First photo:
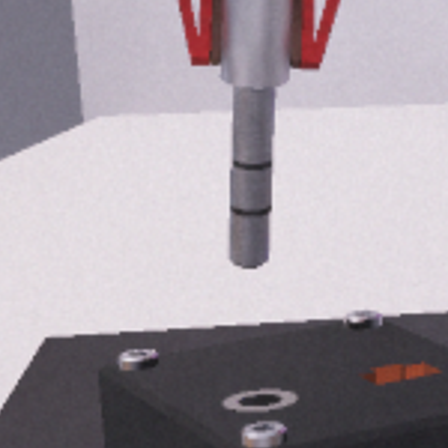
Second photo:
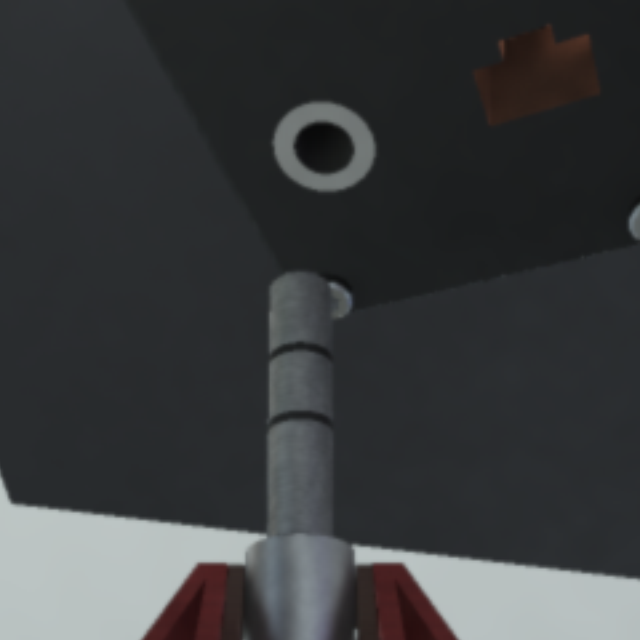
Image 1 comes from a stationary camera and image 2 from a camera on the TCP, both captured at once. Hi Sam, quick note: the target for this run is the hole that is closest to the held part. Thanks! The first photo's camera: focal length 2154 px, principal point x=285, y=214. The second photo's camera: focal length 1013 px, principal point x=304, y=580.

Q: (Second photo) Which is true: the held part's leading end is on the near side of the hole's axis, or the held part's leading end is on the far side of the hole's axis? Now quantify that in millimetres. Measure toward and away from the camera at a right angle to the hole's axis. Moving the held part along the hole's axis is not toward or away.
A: Near side, 0.1 mm
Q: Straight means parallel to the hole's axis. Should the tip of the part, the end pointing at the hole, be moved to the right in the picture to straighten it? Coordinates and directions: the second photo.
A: Yes
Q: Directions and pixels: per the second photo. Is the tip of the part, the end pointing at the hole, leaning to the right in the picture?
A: No
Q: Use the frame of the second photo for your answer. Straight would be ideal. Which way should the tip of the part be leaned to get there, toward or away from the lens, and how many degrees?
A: Away from the lens, 11°
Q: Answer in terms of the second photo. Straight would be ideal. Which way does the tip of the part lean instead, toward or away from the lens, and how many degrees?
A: Toward the lens, 11°
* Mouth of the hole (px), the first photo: x=260, y=400
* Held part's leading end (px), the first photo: x=248, y=263
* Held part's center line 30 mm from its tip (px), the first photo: x=254, y=77
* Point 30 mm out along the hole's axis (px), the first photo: x=244, y=211
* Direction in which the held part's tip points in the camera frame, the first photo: [-0.04, 0.93, 0.38]
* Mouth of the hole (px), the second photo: x=324, y=148
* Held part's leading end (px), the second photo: x=300, y=283
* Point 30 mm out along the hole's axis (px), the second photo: x=292, y=341
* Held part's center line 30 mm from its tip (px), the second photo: x=300, y=553
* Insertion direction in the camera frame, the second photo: [0.12, -0.86, 0.50]
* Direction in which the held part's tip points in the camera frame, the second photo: [0.00, -0.95, 0.32]
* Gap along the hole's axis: 21.9 mm
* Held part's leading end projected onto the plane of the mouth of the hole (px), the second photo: x=323, y=147
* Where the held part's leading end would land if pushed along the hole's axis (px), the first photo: x=259, y=400
